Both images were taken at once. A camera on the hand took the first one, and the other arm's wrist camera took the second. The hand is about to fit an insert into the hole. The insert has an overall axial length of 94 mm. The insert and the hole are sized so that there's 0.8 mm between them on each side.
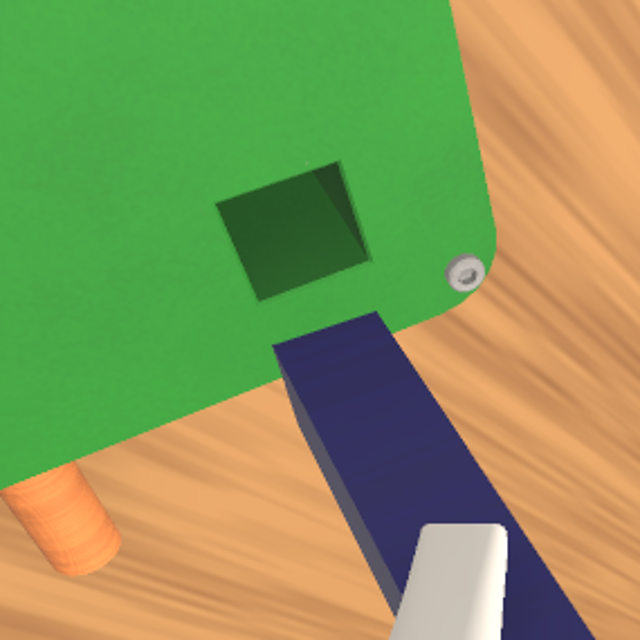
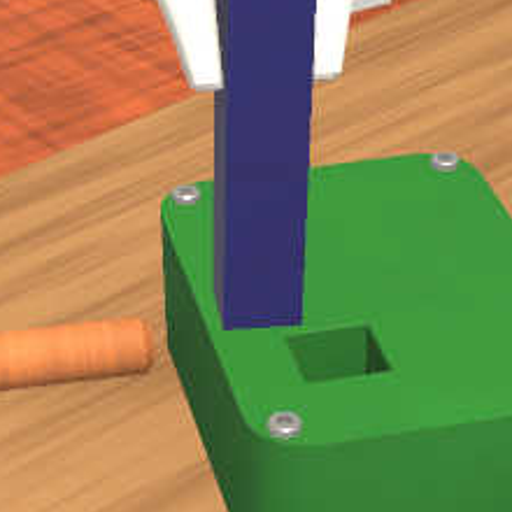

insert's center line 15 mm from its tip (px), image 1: [379, 442]
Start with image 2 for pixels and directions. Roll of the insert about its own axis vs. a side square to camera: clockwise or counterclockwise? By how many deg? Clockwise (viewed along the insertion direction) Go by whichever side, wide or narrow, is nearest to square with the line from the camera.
9.6 deg counterclockwise
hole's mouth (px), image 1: [297, 235]
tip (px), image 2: [256, 307]
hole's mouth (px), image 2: [337, 351]
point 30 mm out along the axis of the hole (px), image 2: [340, 187]
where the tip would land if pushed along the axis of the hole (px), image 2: [257, 355]
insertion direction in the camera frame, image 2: [0.02, 0.79, 0.61]
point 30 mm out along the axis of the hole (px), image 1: [384, 388]
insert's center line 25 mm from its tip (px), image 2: [260, 168]
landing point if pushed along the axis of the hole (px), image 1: [312, 324]
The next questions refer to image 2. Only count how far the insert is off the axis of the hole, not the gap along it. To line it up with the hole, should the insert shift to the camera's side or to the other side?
the other side
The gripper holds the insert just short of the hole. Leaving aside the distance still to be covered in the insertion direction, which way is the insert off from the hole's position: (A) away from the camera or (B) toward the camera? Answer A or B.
B
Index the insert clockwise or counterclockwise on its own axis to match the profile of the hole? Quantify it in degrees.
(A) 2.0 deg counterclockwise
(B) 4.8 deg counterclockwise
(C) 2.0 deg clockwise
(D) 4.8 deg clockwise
B
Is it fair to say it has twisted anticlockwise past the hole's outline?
No
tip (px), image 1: [335, 367]
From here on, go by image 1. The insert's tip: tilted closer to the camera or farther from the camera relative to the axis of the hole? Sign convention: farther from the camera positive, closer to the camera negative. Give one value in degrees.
+1.6
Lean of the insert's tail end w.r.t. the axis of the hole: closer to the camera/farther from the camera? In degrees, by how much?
1.6 deg closer
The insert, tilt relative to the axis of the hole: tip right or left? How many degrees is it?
1.4 deg left
